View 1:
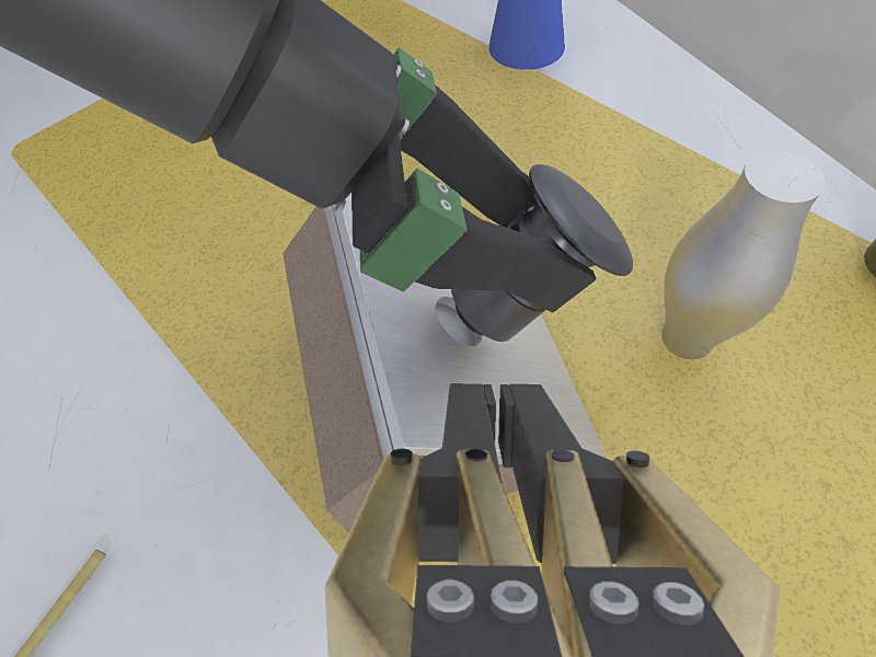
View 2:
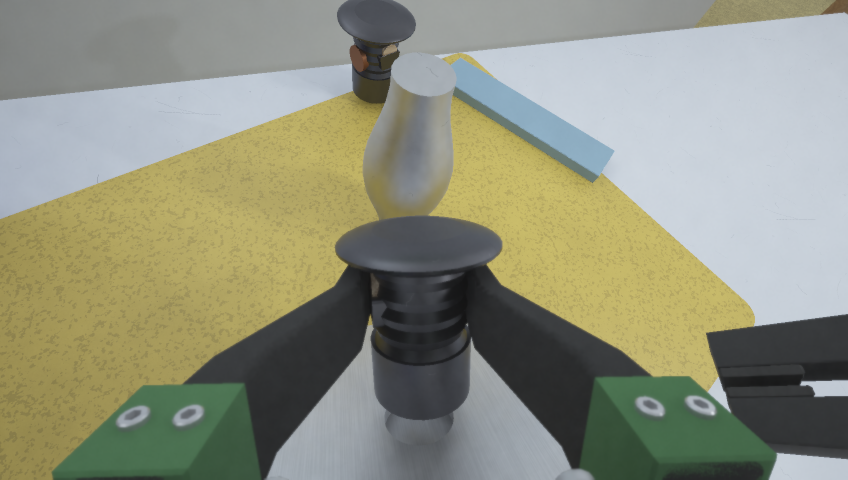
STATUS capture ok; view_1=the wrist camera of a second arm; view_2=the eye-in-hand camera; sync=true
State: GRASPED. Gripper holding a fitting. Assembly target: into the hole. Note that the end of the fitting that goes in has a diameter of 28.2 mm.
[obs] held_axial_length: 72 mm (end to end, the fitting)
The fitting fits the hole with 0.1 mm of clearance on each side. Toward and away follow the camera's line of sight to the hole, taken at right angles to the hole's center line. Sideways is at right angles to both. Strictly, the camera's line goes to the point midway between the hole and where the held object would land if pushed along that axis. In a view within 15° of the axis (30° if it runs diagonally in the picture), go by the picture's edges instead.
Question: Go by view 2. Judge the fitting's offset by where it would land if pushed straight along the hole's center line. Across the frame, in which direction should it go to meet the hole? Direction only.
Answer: left
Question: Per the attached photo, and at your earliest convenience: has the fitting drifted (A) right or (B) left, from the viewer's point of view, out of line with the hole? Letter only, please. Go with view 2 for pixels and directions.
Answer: A
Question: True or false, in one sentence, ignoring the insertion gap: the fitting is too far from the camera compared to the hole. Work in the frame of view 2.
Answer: True, it is too far from the camera.
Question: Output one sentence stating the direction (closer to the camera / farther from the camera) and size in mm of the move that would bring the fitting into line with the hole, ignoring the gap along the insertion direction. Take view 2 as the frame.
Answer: Move it 2.5 mm closer to the camera.
